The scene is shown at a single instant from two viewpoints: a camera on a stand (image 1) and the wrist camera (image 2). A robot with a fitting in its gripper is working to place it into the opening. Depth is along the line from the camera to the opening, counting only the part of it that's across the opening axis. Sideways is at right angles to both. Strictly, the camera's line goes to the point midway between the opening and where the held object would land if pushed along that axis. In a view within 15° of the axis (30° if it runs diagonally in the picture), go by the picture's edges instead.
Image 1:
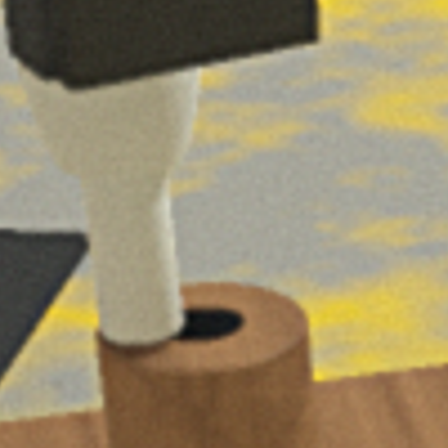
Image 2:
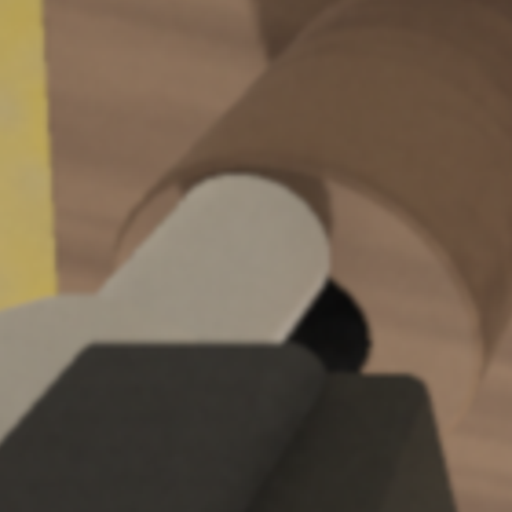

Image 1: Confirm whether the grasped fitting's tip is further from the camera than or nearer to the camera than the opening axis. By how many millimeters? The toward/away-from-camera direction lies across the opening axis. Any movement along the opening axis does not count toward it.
2.2 mm nearer
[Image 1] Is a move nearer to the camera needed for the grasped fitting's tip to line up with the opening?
no
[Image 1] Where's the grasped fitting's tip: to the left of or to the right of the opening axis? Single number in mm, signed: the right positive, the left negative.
-5.5
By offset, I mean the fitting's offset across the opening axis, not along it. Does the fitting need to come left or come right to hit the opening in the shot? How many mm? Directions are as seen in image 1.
Right, 5.5 mm
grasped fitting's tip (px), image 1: [141, 327]
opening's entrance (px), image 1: [201, 324]
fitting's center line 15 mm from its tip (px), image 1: [123, 177]
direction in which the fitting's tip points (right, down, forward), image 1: [0.01, 0.86, 0.51]
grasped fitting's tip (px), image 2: [256, 240]
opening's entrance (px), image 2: [295, 328]
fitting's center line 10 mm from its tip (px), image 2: [180, 333]
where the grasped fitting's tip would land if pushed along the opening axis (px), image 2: [265, 229]
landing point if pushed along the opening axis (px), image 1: [143, 339]
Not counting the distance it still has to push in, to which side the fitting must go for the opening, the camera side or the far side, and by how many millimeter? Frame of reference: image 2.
To the far side, 4.3 mm.
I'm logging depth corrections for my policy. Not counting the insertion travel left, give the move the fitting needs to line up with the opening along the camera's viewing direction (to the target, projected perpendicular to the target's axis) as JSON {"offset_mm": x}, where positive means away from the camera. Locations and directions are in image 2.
{"offset_mm": 4.3}
